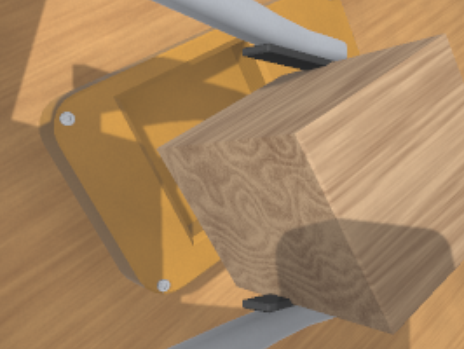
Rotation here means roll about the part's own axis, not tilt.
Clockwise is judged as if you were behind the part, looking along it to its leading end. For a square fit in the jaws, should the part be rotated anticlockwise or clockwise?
Clockwise
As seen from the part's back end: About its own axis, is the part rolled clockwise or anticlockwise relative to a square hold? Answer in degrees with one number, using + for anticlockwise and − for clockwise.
+31
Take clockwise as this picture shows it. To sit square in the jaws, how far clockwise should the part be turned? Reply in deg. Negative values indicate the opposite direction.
+31
